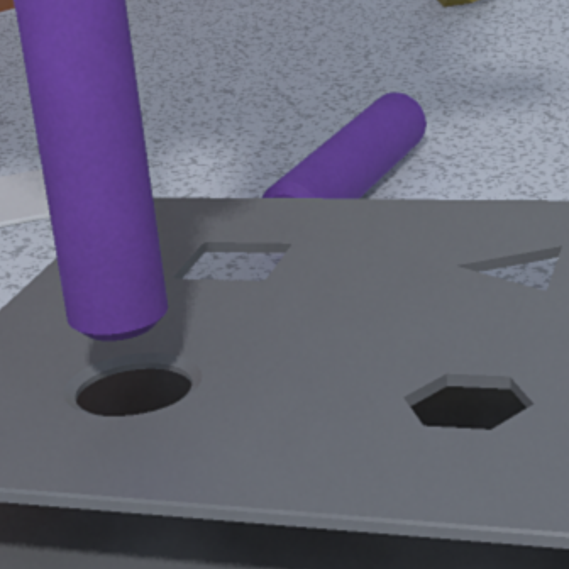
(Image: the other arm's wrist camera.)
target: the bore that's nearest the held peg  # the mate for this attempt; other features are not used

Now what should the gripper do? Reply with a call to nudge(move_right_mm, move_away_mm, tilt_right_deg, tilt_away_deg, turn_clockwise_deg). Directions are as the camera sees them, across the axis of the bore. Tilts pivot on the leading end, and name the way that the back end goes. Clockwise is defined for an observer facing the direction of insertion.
nudge(0.6, 0.5, 0, 0, 0)
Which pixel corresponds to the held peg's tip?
[119, 325]
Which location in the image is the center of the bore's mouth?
[132, 383]
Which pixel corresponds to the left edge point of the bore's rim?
[74, 392]
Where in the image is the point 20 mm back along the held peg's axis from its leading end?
[99, 193]
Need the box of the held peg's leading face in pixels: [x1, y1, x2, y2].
[83, 310, 156, 341]
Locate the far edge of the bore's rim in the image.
[128, 358]
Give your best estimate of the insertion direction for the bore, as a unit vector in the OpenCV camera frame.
[0.11, 0.92, 0.38]
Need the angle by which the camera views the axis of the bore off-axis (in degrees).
64
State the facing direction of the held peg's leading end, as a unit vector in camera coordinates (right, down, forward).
[0.11, 0.92, 0.38]
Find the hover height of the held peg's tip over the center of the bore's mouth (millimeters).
9.6
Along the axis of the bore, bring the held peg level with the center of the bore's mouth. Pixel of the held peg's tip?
[128, 385]
